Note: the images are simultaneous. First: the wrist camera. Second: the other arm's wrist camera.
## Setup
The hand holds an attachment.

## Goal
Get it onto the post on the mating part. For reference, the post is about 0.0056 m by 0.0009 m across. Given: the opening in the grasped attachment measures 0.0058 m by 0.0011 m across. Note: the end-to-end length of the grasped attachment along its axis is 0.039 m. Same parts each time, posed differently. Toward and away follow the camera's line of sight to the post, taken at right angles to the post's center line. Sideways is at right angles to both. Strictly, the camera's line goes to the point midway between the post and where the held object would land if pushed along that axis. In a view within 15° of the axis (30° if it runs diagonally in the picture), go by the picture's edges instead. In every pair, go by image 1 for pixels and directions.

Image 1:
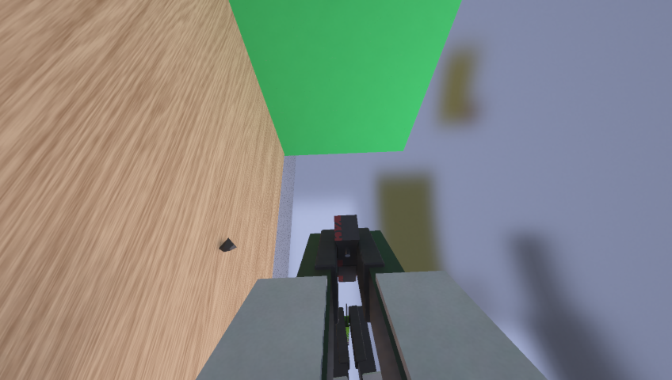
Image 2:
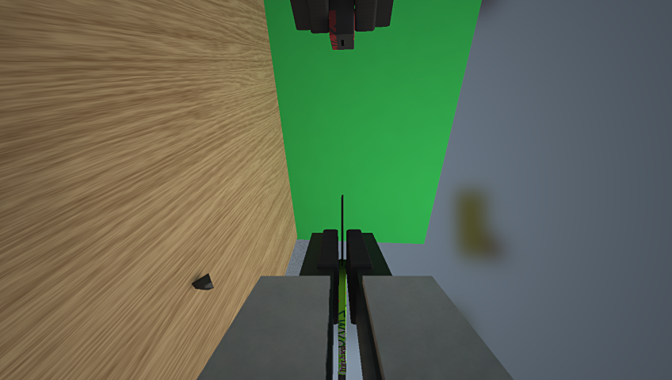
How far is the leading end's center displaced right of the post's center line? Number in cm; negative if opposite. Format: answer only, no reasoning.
0.0
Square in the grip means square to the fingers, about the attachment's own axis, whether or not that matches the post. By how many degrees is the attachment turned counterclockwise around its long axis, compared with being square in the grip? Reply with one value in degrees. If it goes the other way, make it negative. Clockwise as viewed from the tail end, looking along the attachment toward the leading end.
0
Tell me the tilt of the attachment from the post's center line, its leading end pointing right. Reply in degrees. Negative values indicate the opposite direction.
0
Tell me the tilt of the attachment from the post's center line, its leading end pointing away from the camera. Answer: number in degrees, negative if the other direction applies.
0

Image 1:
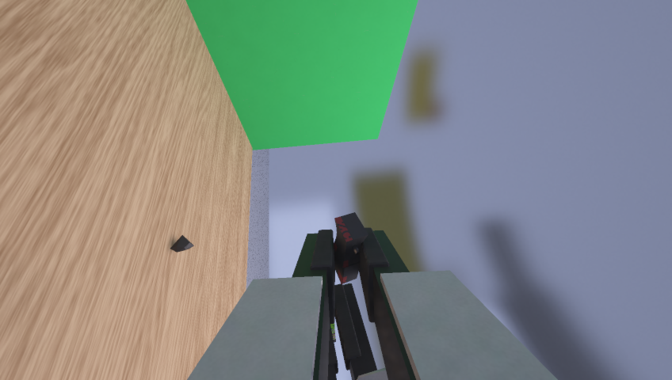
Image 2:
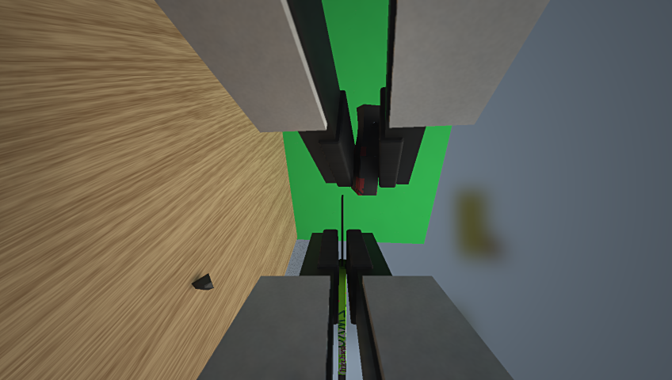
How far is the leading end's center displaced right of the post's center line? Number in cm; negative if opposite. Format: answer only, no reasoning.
0.9
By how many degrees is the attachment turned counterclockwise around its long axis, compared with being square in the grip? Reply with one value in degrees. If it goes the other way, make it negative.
20
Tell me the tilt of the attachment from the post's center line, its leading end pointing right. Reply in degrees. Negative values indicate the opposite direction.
-4
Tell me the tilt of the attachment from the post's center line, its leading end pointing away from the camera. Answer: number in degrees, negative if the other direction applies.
-1

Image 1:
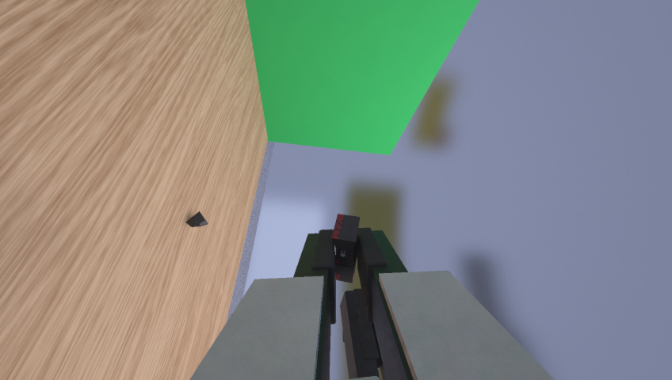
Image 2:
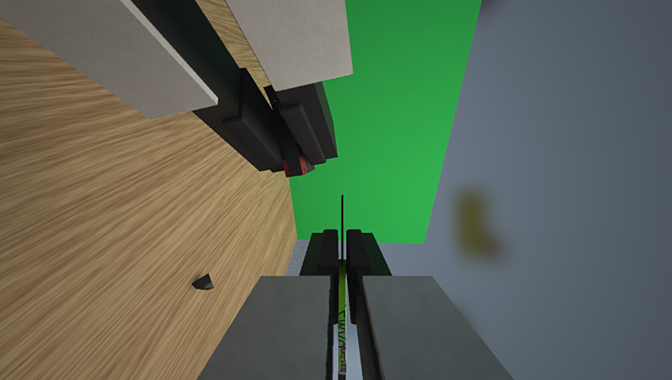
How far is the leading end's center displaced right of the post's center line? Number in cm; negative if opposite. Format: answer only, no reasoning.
-1.9
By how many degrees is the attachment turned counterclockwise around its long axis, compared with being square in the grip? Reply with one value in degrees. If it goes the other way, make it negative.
-14
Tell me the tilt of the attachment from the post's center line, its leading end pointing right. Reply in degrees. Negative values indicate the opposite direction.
8
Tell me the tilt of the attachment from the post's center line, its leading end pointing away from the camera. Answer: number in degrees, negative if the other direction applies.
6

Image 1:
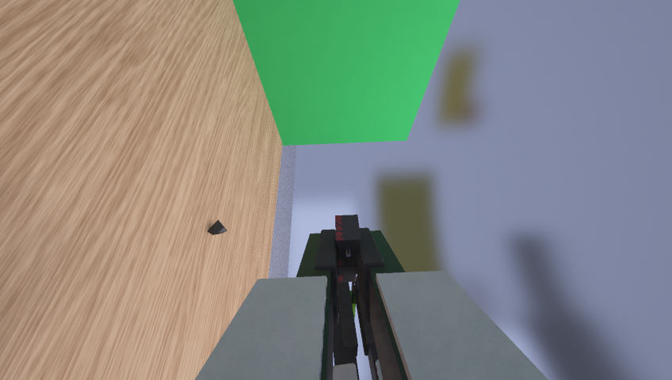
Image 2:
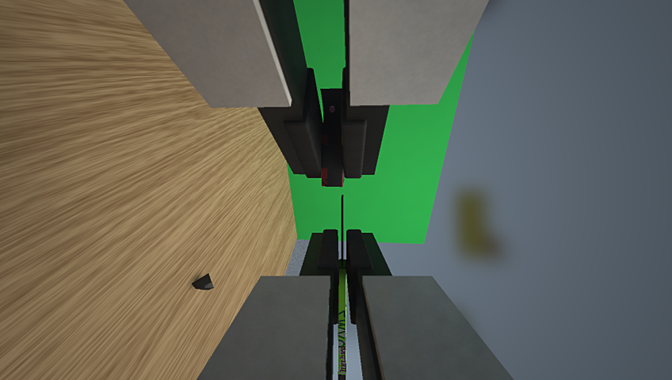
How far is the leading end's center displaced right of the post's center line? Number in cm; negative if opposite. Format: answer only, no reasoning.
-0.4
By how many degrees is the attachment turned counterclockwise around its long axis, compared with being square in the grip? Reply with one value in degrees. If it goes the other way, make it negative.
0
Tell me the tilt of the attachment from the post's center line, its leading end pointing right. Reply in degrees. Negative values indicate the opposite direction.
-1
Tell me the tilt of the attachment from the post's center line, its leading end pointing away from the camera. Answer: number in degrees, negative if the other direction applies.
0

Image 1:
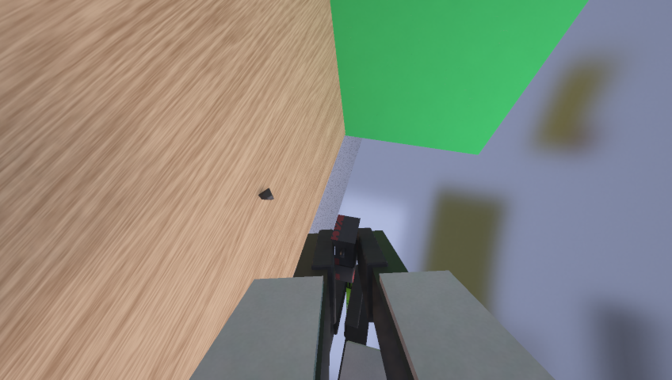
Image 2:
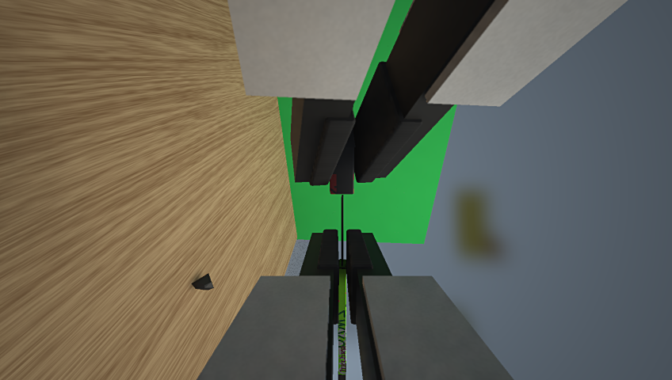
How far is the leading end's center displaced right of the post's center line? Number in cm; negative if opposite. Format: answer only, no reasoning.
-0.2
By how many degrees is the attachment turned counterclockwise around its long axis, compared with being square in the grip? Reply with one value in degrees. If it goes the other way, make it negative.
-16
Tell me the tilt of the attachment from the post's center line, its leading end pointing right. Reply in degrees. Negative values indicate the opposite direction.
0
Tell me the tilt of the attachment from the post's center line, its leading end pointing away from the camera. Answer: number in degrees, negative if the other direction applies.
1
